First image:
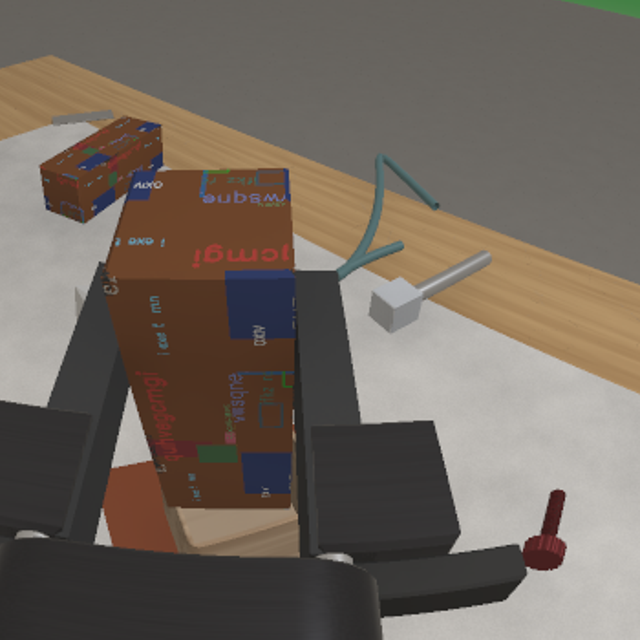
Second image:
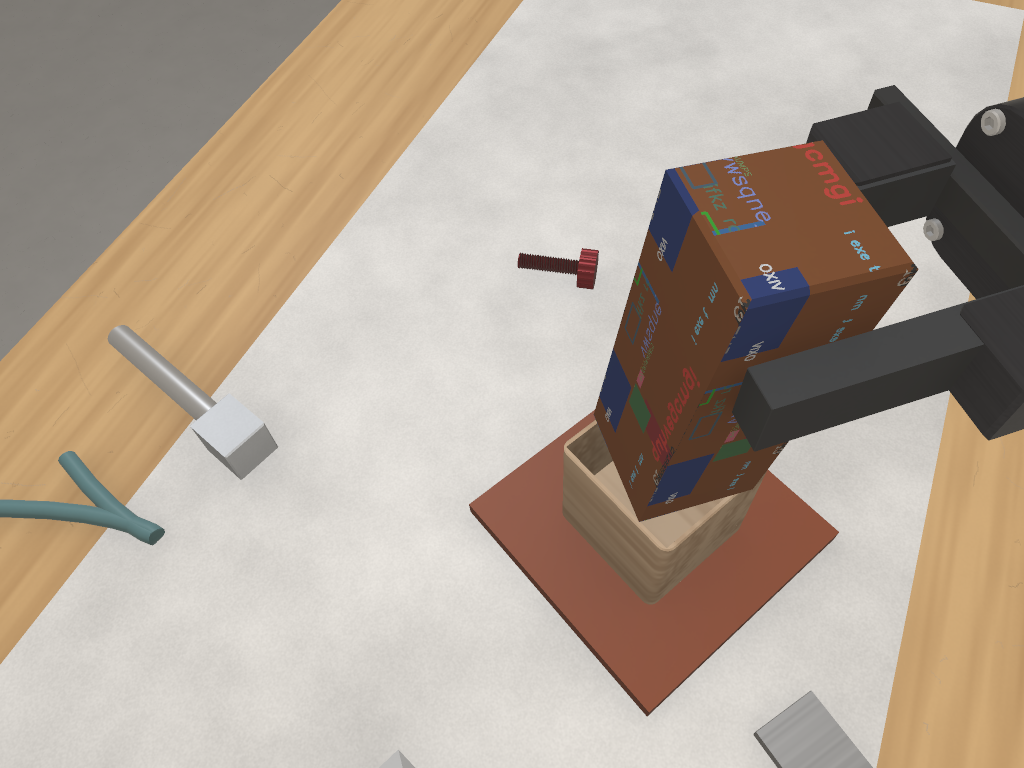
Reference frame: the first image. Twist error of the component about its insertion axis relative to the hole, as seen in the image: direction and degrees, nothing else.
clockwise 21°

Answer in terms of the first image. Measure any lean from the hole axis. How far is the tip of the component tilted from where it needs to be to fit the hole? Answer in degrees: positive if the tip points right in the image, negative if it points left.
+3°

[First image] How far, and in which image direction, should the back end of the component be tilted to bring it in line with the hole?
3° to the right

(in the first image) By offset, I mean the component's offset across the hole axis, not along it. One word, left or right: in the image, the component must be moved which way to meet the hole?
right

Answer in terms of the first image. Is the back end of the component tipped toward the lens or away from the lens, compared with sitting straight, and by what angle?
Toward the lens, 5°

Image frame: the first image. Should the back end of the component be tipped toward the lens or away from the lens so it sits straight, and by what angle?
Away from the lens, 5°

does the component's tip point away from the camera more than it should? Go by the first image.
yes
